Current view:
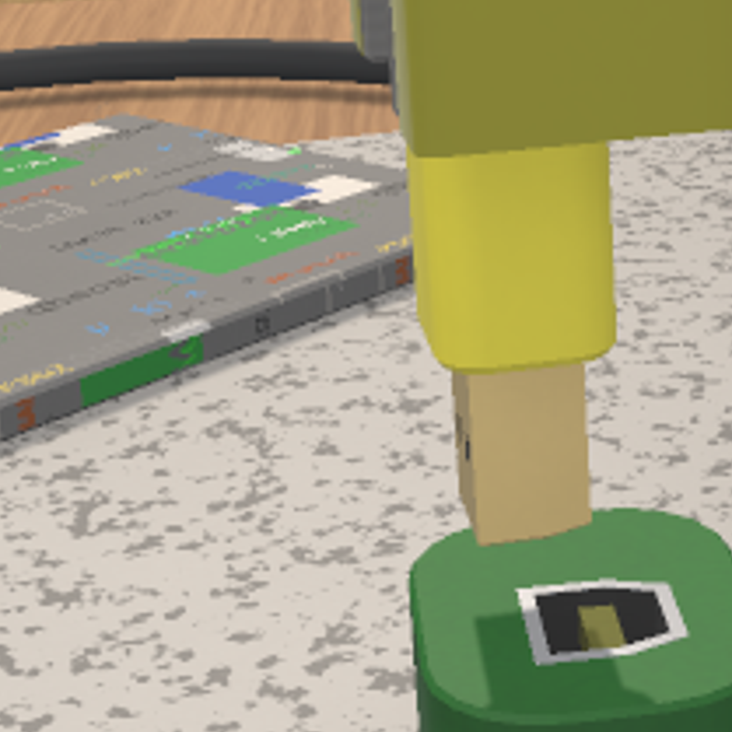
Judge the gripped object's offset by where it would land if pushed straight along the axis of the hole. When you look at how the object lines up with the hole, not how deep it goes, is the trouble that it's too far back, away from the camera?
Yes

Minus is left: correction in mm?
4.4 mm
